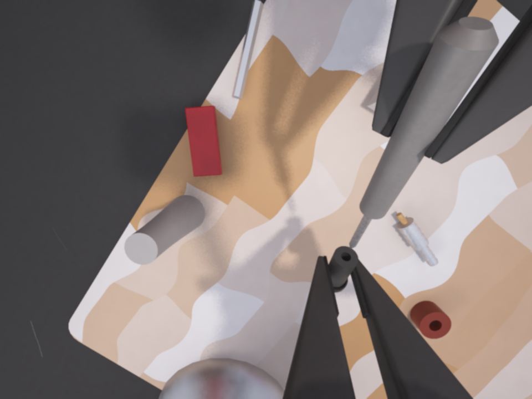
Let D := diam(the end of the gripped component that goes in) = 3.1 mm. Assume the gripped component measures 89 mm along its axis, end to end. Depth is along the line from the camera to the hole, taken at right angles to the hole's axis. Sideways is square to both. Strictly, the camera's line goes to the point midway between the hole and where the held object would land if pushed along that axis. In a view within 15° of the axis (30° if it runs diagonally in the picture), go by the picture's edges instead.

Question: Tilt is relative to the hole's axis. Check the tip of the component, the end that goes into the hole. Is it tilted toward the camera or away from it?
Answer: Away from it
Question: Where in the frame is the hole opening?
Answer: (346, 256)
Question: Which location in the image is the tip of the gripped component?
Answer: (350, 248)
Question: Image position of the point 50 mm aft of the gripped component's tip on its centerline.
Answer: (389, 177)
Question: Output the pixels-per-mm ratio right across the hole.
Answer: 2.3
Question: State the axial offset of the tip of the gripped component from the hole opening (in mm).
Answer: 6.7 mm
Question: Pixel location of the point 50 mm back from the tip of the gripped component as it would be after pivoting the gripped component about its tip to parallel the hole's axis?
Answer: (396, 166)
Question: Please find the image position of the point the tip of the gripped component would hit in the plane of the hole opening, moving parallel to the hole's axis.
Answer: (346, 255)
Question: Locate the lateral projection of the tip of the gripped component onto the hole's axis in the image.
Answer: (349, 249)
